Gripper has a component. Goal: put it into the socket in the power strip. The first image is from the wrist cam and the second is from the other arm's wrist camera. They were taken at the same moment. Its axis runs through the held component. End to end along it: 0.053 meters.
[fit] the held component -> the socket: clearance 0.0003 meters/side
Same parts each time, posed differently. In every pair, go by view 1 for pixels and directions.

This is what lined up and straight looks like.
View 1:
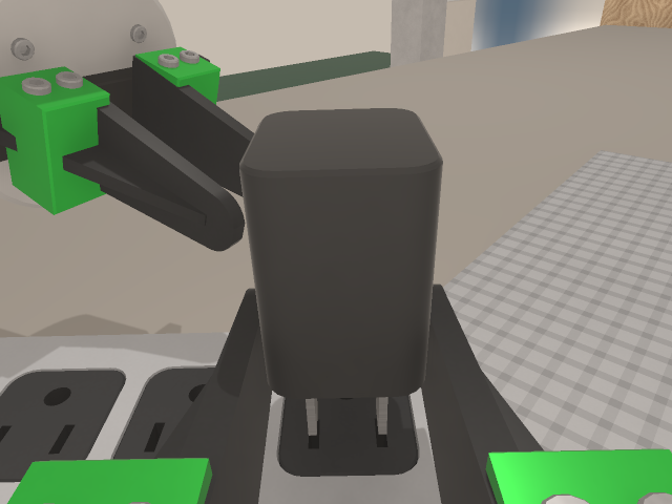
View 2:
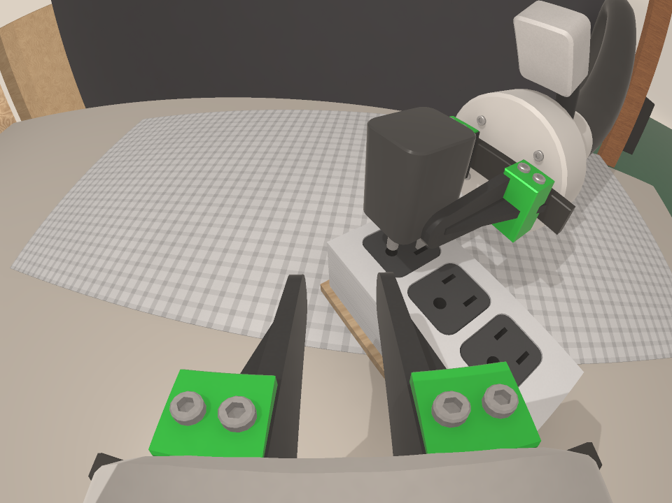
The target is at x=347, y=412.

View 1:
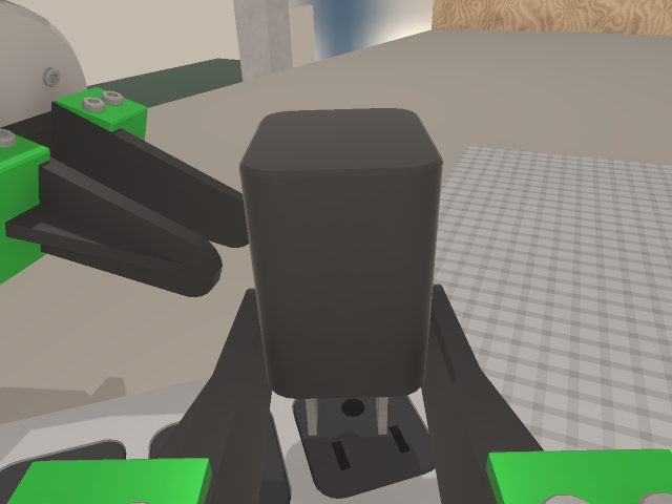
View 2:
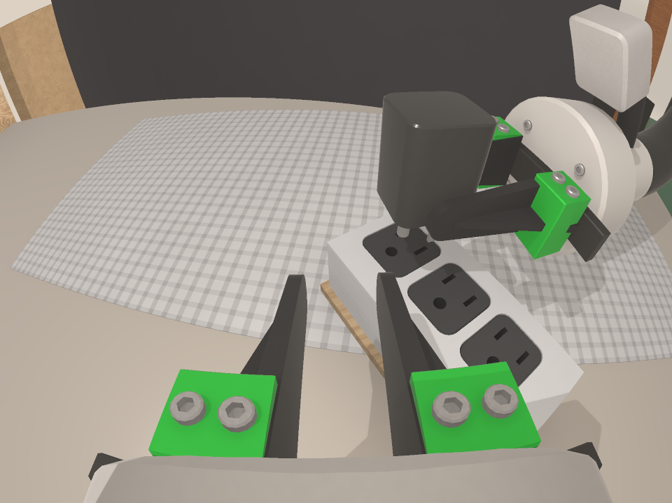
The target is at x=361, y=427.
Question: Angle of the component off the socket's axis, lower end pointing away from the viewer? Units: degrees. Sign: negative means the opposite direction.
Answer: 0
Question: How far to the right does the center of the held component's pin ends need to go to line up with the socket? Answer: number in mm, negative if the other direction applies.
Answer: +3.0
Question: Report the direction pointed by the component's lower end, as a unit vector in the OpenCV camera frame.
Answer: [0.03, 0.87, 0.50]

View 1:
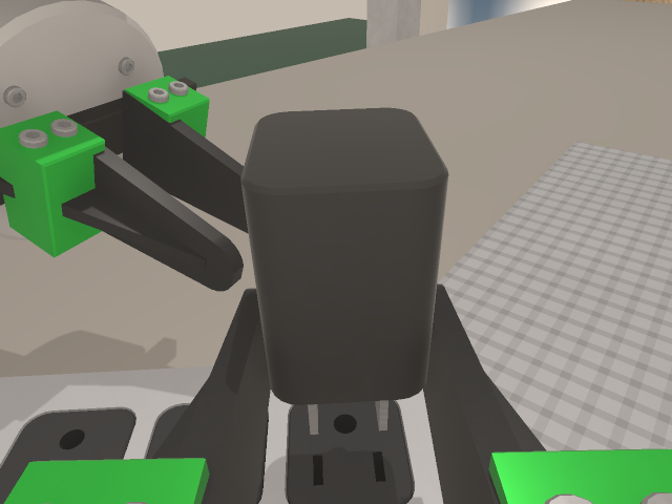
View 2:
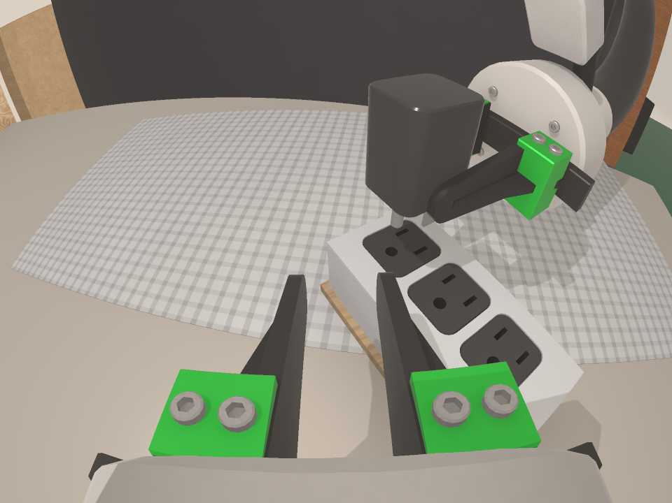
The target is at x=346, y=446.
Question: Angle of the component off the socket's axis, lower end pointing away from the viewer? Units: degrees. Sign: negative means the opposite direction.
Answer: 0
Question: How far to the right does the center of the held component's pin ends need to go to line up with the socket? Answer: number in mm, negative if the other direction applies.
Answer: 0.0
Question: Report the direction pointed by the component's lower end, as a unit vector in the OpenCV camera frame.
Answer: [0.03, 0.84, 0.55]

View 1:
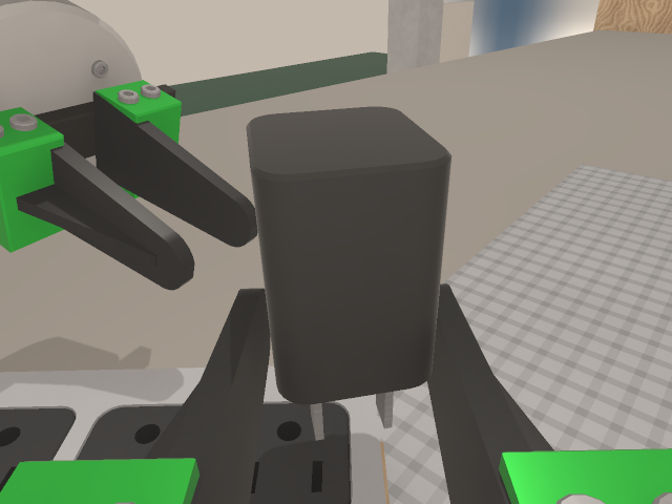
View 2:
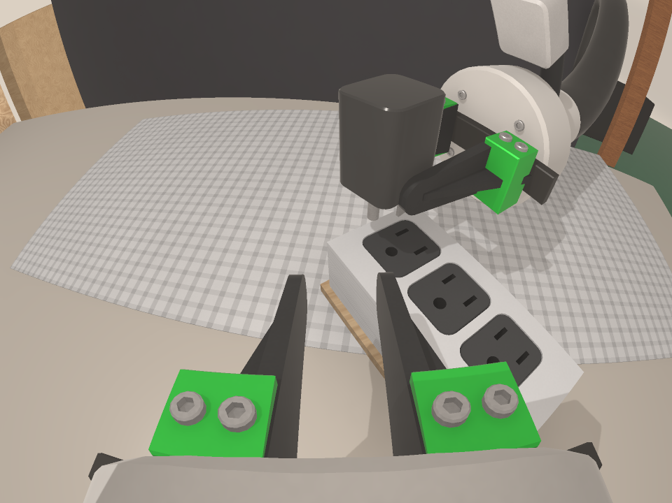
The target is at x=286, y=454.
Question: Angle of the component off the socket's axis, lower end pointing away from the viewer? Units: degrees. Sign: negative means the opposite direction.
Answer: 0
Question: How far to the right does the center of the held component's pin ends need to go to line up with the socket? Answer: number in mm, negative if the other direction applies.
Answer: -12.4
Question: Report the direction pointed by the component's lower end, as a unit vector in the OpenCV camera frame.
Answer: [0.03, 0.87, 0.50]

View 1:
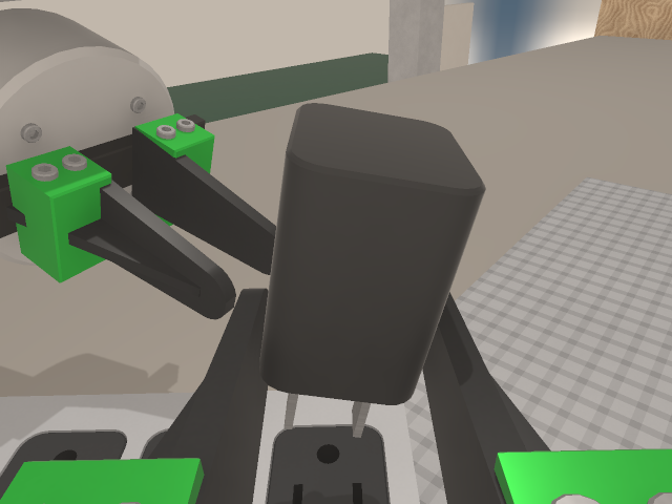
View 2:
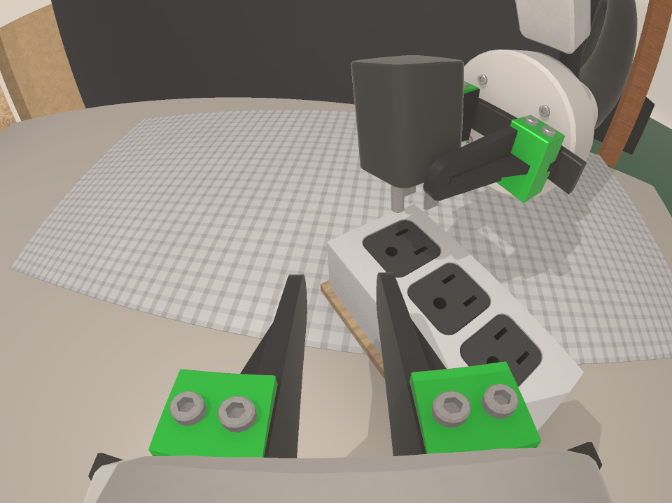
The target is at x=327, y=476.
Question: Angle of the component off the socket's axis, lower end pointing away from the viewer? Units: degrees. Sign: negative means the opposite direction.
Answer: +2
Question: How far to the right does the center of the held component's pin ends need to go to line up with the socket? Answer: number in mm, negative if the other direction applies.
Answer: 0.0
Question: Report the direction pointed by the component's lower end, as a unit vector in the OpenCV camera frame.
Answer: [-0.17, 0.85, 0.50]

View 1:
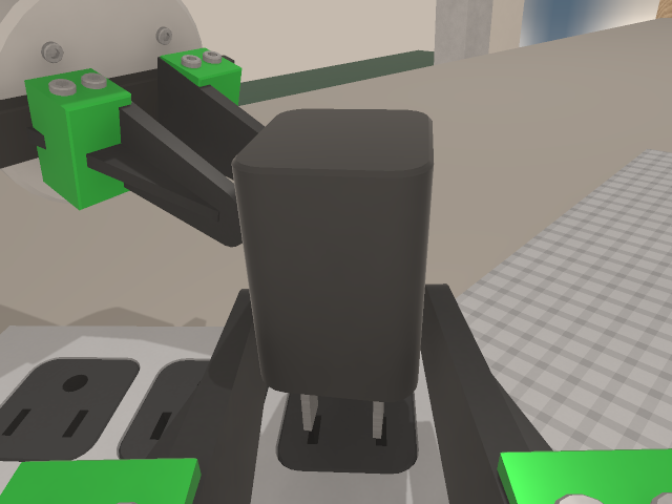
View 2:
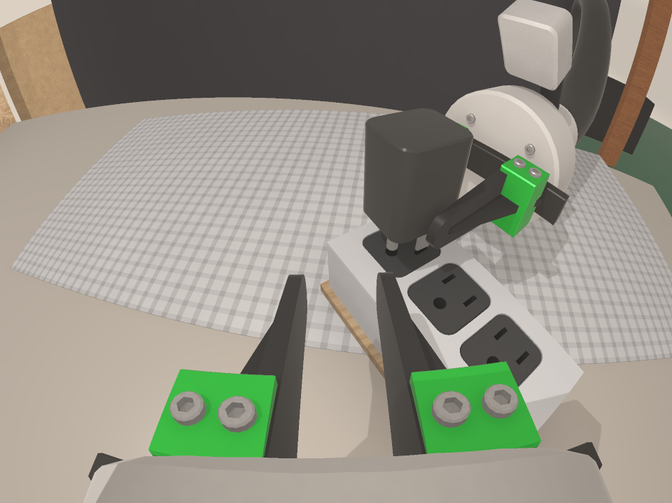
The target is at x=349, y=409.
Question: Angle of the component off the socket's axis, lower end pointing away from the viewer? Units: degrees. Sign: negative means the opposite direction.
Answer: 0
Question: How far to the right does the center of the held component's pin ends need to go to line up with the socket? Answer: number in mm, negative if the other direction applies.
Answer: +0.1
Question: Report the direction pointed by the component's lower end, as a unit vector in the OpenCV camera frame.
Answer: [0.03, 0.87, 0.50]
